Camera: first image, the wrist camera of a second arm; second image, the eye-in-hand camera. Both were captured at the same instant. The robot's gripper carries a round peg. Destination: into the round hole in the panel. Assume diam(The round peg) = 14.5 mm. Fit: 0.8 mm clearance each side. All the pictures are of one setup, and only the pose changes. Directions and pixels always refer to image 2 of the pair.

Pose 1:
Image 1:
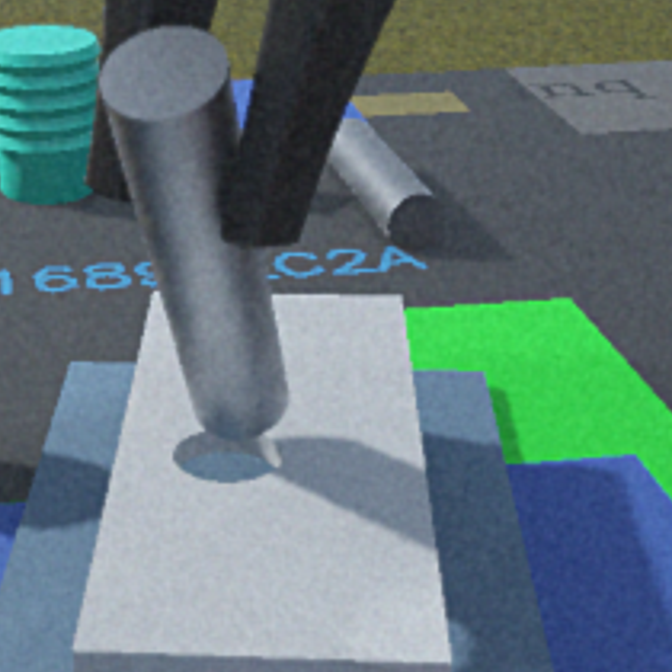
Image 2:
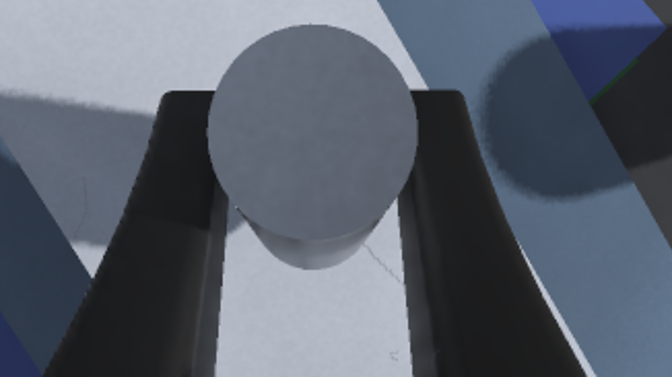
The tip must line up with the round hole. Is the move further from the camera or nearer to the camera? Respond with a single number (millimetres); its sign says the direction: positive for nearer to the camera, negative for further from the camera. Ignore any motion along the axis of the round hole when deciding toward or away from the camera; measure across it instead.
+6
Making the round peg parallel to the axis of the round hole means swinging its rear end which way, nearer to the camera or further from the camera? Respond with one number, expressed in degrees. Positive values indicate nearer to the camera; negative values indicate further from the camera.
-28.0
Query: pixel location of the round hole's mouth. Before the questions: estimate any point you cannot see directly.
[294, 133]
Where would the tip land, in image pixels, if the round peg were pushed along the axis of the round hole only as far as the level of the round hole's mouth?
[306, 181]
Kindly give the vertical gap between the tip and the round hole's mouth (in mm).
6 mm

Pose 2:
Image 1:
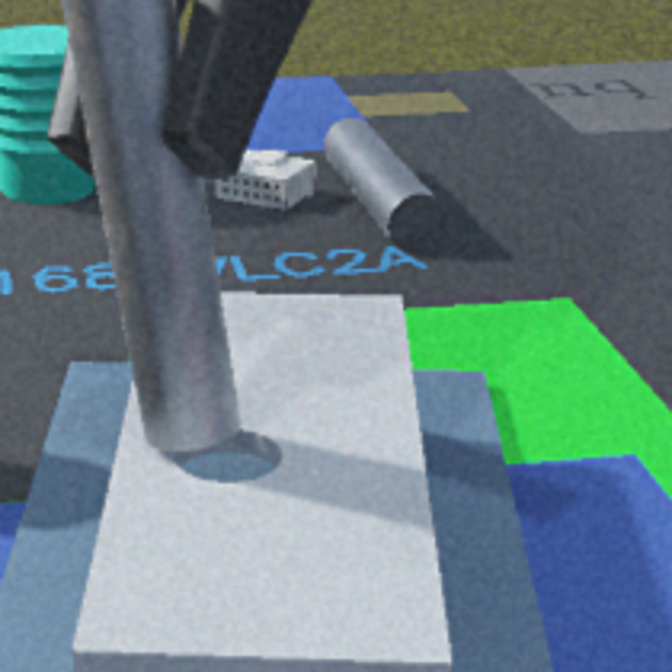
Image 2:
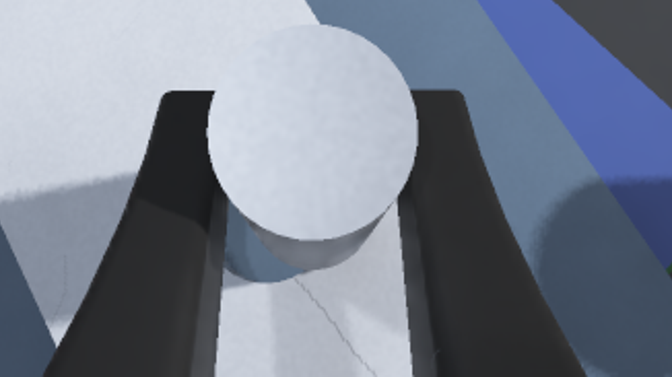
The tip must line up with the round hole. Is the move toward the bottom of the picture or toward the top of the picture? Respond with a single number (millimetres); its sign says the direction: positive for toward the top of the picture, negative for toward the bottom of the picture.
0
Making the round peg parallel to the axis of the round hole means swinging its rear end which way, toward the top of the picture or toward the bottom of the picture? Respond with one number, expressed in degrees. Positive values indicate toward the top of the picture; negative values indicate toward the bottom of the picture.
+0.7
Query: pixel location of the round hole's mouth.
[267, 208]
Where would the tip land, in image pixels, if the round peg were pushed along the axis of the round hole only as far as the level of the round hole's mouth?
[316, 203]
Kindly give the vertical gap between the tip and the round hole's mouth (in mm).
2 mm

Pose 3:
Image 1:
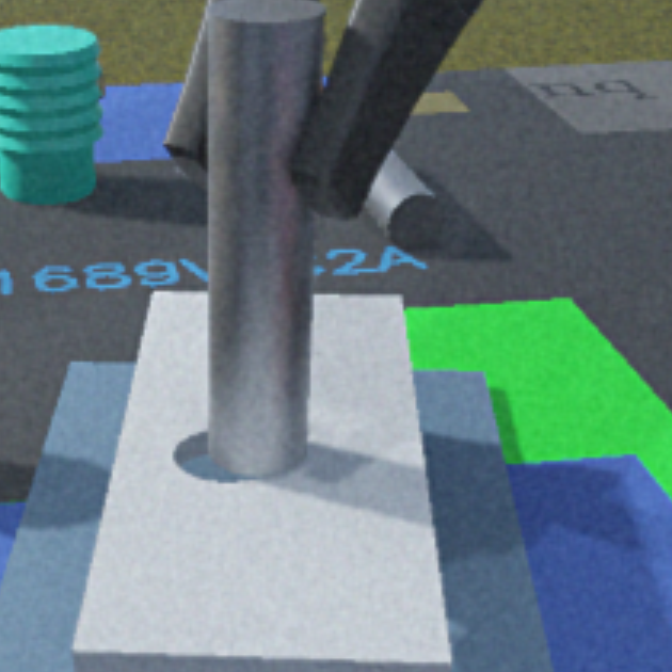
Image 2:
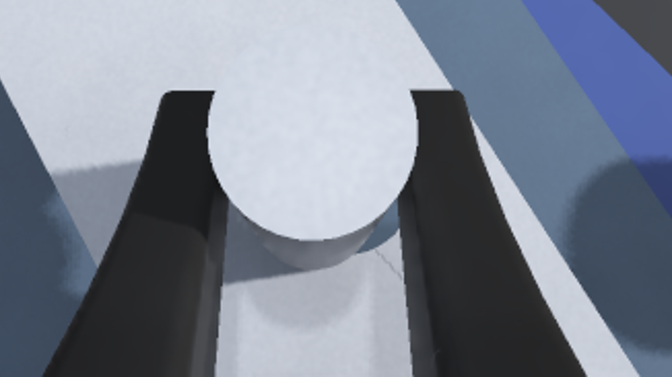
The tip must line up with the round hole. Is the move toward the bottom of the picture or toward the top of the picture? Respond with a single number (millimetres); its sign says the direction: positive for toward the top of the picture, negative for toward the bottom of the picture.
+2
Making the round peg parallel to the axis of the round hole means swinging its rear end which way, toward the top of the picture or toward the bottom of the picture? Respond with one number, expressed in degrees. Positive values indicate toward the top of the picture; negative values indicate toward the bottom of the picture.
0.0
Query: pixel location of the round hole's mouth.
[345, 180]
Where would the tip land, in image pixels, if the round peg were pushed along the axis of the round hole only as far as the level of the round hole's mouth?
[313, 202]
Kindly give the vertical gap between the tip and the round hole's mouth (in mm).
1 mm

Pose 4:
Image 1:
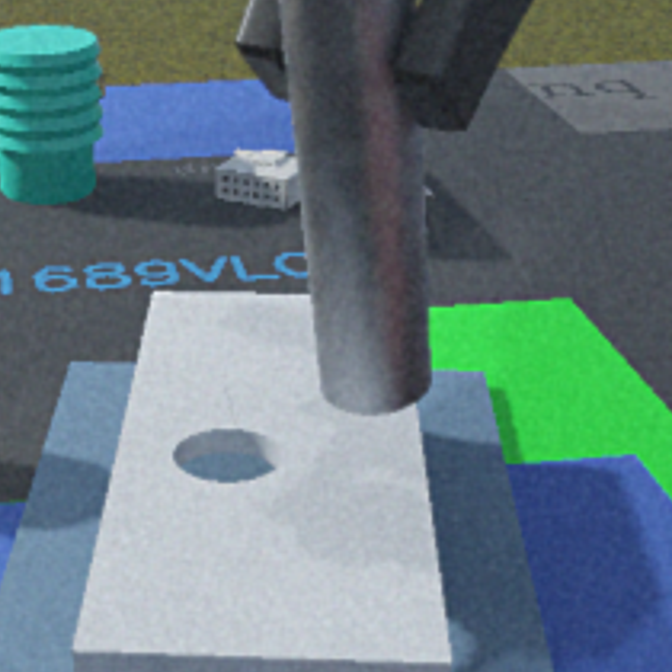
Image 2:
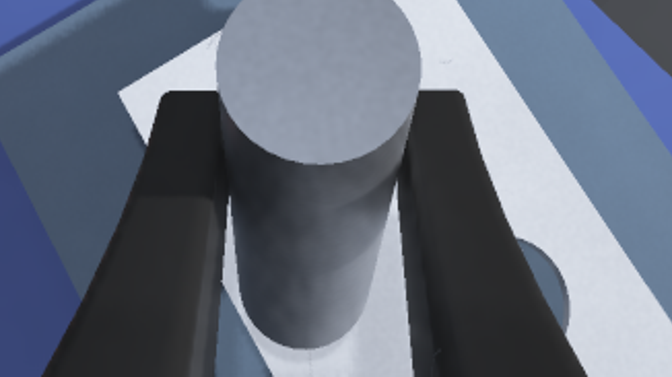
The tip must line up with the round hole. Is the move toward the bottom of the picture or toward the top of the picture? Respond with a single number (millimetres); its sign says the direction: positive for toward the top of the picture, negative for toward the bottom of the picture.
-2
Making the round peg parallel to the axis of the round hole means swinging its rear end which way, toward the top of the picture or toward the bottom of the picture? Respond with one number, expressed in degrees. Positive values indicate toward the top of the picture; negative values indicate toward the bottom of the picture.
-11.9
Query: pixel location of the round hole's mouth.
[504, 304]
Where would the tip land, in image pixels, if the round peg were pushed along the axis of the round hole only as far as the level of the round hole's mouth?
[305, 283]
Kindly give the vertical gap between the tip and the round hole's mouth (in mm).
20 mm
